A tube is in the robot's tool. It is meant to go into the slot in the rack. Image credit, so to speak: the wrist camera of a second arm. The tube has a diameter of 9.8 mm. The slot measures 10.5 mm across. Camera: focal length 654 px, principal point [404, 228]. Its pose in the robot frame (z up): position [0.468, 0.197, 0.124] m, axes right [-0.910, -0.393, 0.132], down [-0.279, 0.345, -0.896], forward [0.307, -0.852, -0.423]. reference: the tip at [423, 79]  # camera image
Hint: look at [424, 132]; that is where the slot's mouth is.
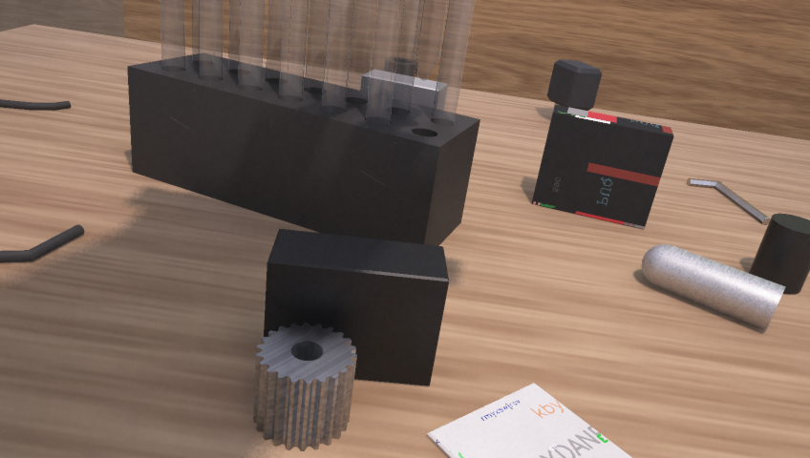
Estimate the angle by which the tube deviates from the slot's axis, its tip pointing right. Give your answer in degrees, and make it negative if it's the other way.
+1

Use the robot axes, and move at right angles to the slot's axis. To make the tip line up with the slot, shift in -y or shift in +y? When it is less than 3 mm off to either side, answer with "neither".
neither

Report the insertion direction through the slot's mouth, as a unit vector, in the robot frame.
[0.00, 0.00, -1.00]

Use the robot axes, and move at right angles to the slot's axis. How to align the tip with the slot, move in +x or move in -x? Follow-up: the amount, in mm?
-x, 2.8 mm

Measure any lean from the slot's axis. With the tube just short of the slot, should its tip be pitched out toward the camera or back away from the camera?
Out toward the camera

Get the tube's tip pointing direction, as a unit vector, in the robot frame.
[0.05, -0.18, -0.98]

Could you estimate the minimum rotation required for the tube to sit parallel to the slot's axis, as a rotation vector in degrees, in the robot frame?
[11, 3, 0]

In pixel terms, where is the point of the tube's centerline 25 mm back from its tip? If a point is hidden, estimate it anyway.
[431, 13]

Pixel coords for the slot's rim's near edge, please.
[424, 136]

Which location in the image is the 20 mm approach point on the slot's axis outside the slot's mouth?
[432, 82]

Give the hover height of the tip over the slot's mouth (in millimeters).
20.8 mm

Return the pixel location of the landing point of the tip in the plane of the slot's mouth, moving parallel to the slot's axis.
[415, 132]
